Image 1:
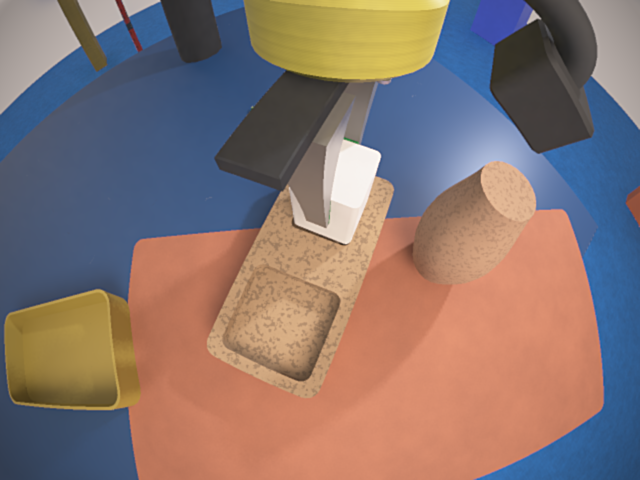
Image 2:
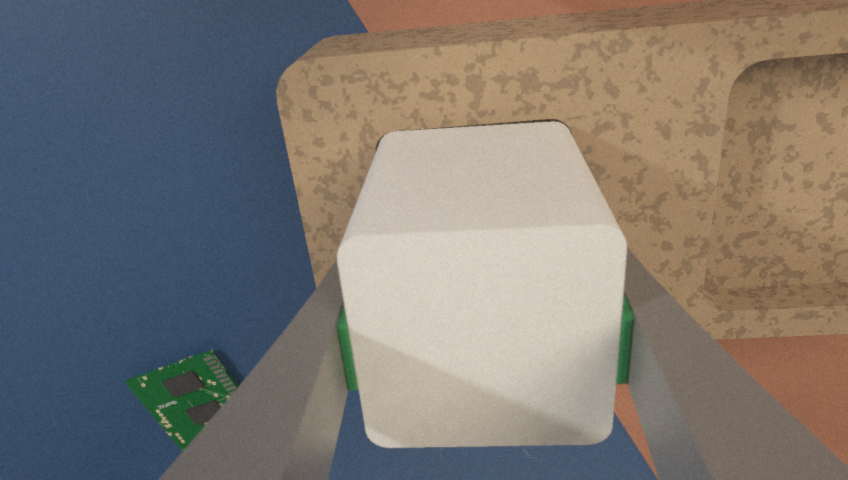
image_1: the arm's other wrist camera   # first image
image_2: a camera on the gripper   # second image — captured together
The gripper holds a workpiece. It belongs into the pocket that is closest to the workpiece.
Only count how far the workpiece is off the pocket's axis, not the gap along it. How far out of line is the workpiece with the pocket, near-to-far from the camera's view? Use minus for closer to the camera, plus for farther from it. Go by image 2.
-1.6 mm
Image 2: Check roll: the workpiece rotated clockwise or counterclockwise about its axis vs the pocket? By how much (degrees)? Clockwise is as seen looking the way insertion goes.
clockwise, 1°
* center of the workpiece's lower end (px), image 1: [331, 209]
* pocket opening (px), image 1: [329, 210]
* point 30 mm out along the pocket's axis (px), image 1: [331, 187]
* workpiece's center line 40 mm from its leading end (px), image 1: [335, 177]
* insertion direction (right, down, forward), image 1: [0.00, 0.38, 0.93]
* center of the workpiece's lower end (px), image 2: [476, 214]
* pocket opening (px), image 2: [476, 215]
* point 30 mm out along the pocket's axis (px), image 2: [479, 281]
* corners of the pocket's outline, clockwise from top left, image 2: [372, 132], [572, 117], [570, 289], [395, 298]
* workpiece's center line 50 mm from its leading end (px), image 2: [483, 346]
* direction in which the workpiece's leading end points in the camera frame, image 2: [0.06, -0.46, 0.89]
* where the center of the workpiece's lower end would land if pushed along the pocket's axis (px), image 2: [476, 209]
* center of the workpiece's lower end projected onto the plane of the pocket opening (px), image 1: [331, 211]
